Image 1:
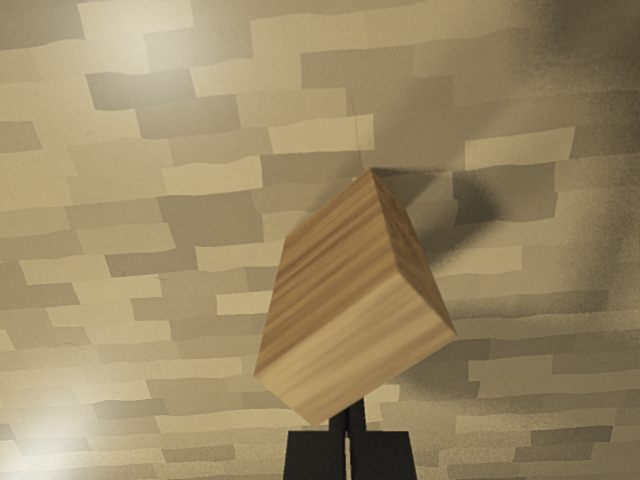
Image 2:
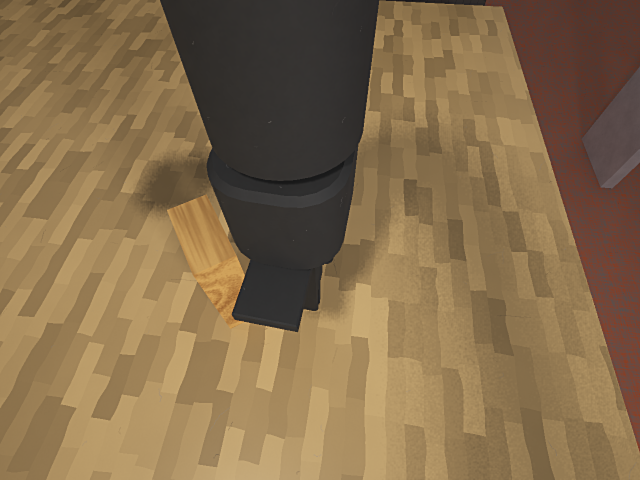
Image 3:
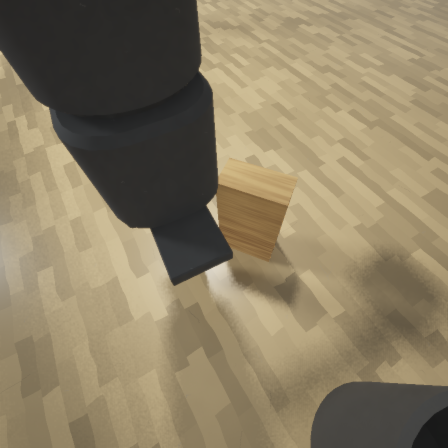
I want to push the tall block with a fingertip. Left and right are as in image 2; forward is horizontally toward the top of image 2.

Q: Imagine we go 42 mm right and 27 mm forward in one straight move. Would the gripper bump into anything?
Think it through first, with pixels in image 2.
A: Path of the gripper's tip: (305, 300) to (372, 260)
Height above the table: 13 mm to 13 mm
Nothing is in the way.
Answer: No
